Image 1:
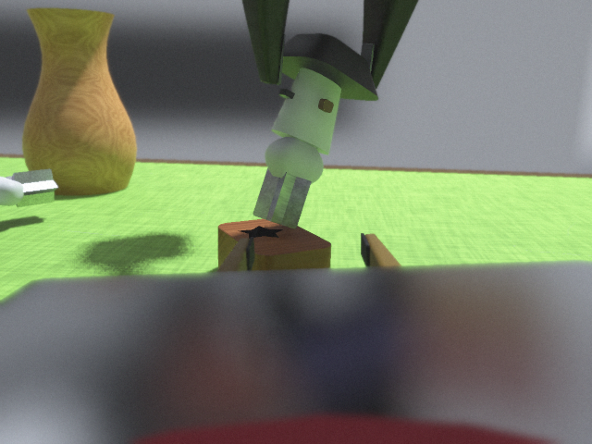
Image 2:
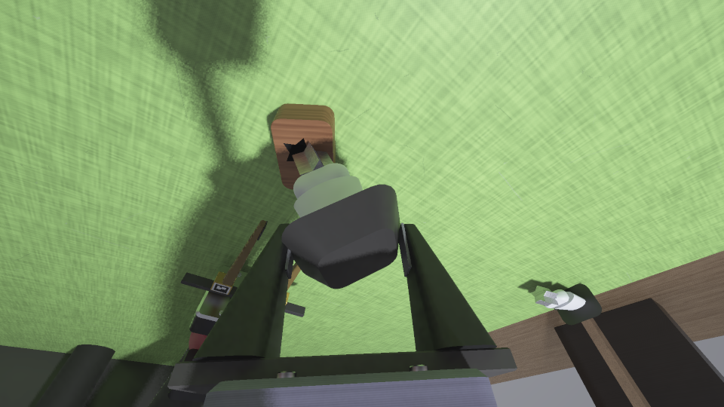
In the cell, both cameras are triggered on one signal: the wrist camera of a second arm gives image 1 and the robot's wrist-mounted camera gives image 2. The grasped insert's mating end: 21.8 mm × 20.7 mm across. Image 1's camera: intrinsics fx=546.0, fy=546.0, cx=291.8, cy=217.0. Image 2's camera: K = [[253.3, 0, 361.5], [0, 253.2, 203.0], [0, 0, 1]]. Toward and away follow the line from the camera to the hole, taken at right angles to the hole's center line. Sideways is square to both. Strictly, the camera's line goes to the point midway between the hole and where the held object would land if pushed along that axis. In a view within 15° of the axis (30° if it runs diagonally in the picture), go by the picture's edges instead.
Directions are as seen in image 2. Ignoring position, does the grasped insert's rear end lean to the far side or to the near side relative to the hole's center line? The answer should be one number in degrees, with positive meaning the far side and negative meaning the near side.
-10.9
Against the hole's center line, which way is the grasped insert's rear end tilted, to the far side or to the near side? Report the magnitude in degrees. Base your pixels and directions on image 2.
10.9° to the near side
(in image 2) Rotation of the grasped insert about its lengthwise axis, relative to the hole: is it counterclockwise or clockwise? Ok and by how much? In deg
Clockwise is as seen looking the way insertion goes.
14.7° counterclockwise
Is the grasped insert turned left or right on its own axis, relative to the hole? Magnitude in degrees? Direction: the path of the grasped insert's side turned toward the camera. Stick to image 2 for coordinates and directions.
14.7° left
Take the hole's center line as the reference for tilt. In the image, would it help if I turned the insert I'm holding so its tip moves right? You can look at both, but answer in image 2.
Yes
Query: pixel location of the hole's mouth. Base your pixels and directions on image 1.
(261, 232)
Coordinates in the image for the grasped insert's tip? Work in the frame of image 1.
(275, 222)
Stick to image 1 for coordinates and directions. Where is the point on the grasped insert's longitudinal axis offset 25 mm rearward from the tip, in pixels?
(291, 172)
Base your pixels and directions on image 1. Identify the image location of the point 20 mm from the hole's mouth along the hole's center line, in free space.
(262, 190)
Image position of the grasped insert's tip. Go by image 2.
(309, 157)
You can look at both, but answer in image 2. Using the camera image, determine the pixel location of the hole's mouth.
(299, 153)
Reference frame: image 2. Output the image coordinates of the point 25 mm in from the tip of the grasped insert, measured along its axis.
(320, 179)
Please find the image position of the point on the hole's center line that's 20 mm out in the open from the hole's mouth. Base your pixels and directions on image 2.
(294, 172)
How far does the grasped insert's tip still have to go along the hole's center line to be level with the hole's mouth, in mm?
4 mm
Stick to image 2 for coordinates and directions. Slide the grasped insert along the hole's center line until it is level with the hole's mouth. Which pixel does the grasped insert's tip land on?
(310, 154)
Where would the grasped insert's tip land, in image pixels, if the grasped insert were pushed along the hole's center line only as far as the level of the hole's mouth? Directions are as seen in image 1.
(275, 231)
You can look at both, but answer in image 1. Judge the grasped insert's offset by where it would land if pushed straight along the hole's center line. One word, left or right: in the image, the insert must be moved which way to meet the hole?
left
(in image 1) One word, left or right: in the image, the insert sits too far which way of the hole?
right
